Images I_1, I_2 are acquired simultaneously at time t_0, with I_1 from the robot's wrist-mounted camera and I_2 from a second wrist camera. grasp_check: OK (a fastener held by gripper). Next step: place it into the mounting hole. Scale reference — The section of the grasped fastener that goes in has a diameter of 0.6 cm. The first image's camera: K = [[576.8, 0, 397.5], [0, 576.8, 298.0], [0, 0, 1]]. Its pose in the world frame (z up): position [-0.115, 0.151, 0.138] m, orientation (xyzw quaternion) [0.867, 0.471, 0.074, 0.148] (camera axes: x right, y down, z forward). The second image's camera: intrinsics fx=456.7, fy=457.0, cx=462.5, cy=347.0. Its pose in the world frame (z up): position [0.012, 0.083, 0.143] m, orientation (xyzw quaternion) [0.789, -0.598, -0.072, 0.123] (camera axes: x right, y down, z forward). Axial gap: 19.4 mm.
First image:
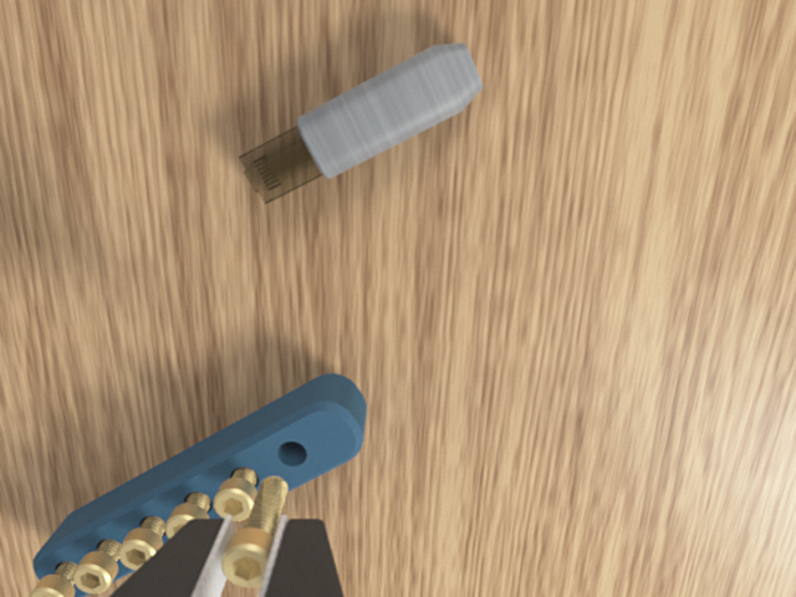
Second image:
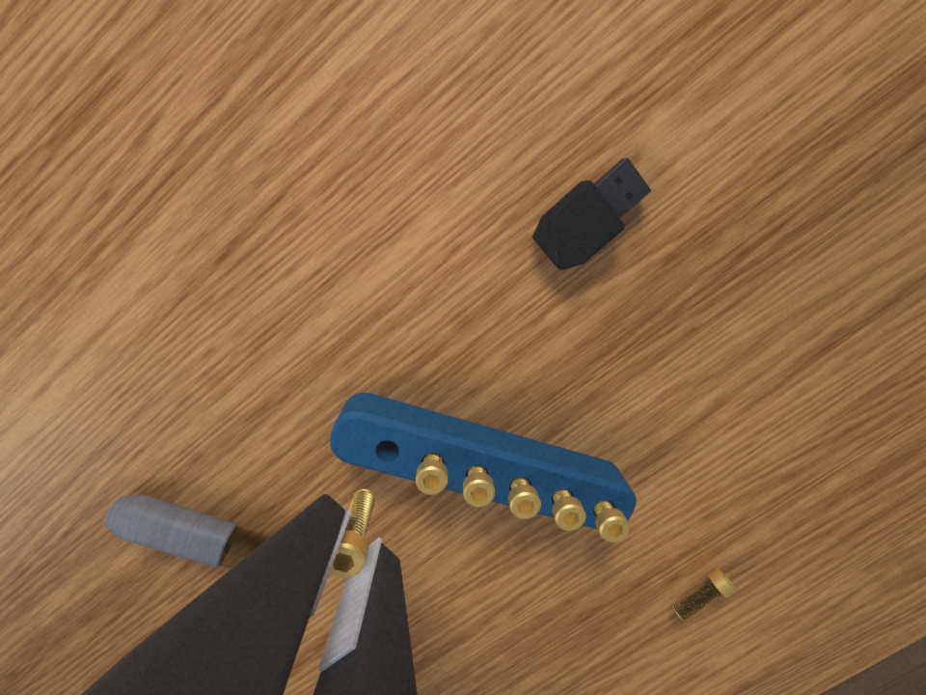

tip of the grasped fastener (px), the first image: [274, 487]
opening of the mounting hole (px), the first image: [292, 454]
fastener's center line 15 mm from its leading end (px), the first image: [257, 536]
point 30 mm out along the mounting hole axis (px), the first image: [264, 542]
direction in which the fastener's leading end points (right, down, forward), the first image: [0.00, -0.29, 0.96]
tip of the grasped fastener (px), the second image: [364, 498]
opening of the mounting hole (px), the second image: [387, 451]
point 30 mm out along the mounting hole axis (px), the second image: [371, 512]
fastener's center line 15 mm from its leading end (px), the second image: [351, 536]
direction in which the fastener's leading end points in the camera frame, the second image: [0.00, -0.29, 0.96]
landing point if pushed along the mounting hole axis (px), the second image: [375, 460]
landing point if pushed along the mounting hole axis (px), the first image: [291, 436]

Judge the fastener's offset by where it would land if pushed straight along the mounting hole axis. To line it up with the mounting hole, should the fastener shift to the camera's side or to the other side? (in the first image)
the other side

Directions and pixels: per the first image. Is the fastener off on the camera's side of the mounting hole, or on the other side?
the camera's side

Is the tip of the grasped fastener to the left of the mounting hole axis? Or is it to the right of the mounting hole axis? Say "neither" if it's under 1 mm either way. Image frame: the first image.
left

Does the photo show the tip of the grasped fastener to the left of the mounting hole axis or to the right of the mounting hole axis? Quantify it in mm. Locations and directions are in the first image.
1.5 mm left

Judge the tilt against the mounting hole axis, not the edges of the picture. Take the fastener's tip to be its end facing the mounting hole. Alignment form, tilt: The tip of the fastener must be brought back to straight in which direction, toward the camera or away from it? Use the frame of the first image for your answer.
The tip must be brought back 2° toward the camera.

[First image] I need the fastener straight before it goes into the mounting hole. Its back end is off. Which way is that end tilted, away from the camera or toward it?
Toward the camera.
